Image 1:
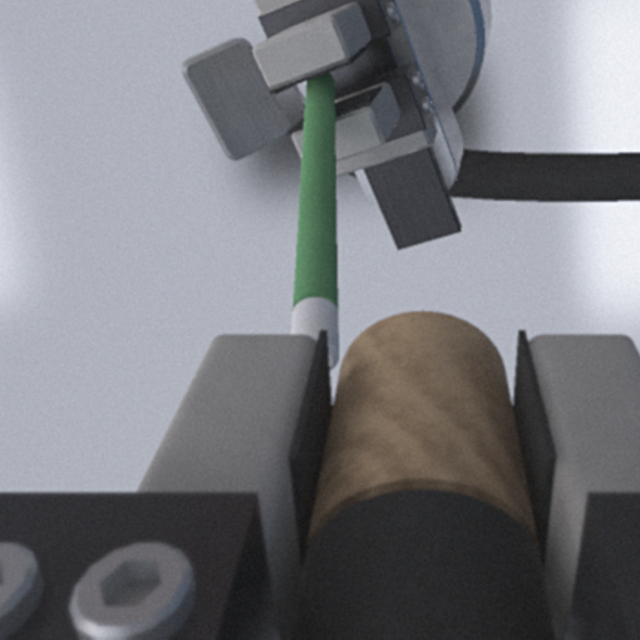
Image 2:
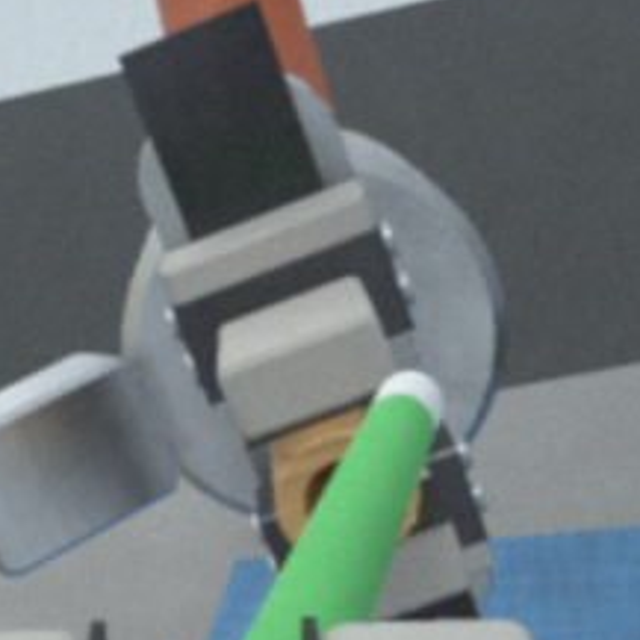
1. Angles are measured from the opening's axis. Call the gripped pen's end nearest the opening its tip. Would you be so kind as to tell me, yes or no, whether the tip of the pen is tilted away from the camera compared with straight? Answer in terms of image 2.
Yes
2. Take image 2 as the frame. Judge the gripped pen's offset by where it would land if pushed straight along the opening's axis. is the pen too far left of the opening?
no
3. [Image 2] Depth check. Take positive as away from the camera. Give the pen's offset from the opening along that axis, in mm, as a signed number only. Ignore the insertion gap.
-17
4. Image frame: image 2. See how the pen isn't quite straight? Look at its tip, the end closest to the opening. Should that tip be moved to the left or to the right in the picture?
Left
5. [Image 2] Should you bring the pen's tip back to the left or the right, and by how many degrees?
The left, 11.7°
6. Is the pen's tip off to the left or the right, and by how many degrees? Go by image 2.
The right, 11.7°
